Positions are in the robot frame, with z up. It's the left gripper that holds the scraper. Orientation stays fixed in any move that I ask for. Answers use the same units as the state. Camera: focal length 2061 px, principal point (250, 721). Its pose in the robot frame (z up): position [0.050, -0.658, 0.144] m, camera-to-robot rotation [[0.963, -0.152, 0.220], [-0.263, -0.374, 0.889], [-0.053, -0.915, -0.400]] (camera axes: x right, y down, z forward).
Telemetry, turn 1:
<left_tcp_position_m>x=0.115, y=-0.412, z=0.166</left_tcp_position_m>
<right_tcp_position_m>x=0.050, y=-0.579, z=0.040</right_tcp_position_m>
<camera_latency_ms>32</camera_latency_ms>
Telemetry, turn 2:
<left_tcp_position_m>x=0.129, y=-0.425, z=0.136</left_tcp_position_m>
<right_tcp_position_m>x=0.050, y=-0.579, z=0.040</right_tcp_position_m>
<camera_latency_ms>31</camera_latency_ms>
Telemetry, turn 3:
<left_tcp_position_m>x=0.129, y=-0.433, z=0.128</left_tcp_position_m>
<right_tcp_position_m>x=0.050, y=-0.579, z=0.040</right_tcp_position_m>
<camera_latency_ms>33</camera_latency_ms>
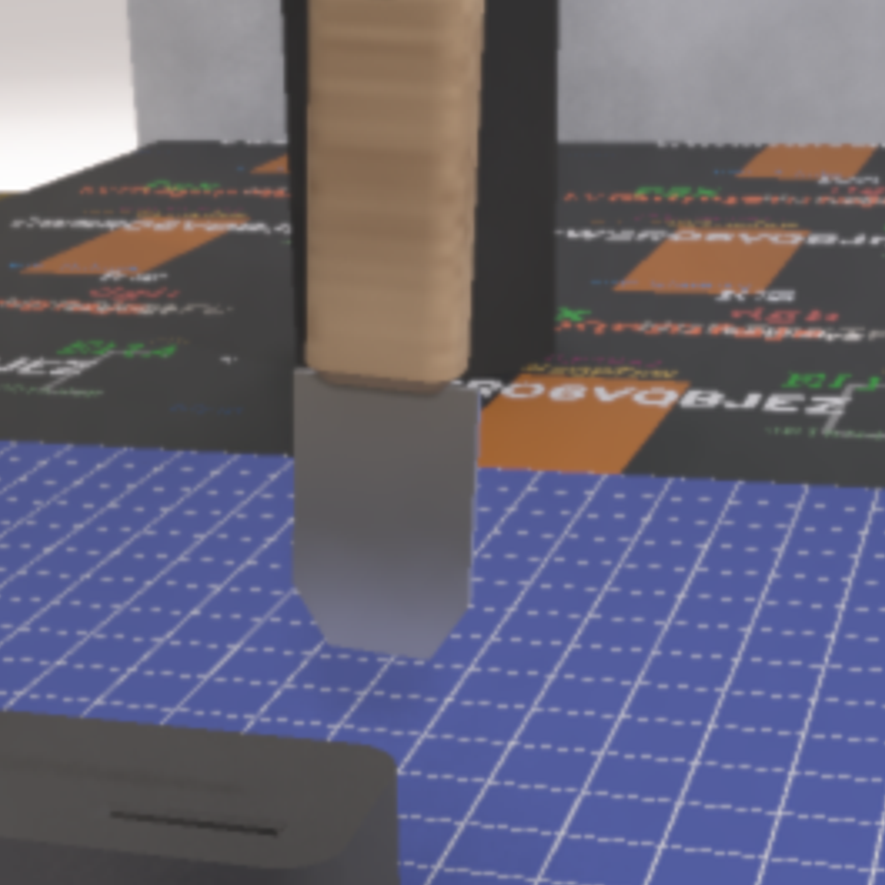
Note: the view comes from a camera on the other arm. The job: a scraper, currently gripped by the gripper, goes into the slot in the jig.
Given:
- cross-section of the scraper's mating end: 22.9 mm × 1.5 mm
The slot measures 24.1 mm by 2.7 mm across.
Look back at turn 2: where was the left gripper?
x=0.129, y=-0.425, z=0.136

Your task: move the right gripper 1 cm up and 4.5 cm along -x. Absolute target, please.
x=0.005, y=-0.579, z=0.050
